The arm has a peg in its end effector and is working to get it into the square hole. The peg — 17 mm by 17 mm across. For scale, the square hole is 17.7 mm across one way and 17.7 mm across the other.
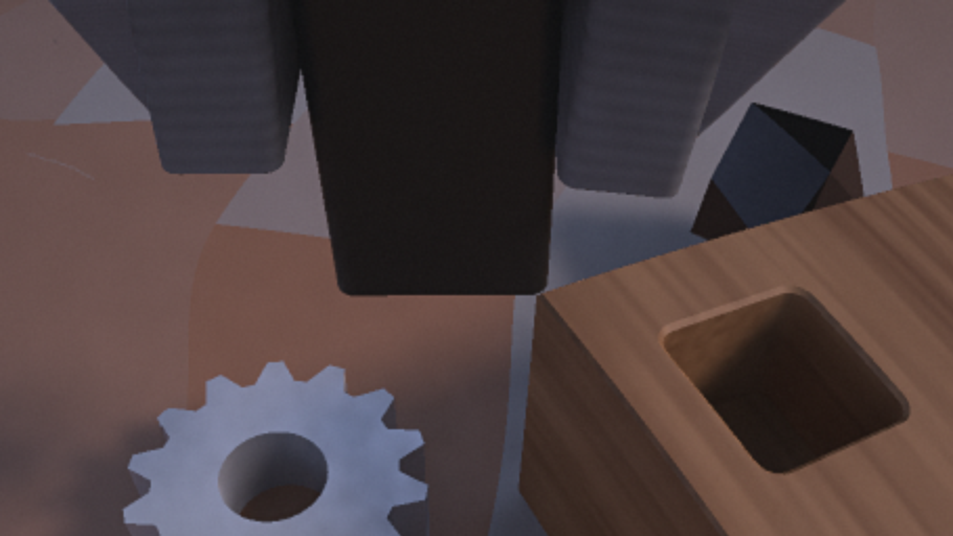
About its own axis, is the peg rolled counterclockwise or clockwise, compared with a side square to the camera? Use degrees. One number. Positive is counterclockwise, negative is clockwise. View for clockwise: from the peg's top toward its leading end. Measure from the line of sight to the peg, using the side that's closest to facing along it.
-3
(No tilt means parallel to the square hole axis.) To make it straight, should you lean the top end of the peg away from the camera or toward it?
away
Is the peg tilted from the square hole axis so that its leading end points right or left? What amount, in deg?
right, 1°
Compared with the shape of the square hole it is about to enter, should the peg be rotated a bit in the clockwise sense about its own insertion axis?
No
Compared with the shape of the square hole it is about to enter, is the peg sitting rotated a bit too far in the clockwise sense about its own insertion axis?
Yes
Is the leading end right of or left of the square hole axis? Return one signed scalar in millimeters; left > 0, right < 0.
32
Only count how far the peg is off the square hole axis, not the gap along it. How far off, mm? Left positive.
32 mm
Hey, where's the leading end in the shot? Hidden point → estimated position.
[443, 231]
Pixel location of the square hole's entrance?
[787, 371]
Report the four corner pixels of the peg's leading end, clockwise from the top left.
[360, 178], [530, 176], [538, 295], [347, 296]
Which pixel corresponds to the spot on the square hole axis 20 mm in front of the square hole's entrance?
[849, 199]
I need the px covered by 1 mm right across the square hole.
10.7
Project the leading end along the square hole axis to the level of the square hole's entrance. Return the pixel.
[444, 302]
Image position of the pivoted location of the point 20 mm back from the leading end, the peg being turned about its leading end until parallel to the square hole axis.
[439, 28]
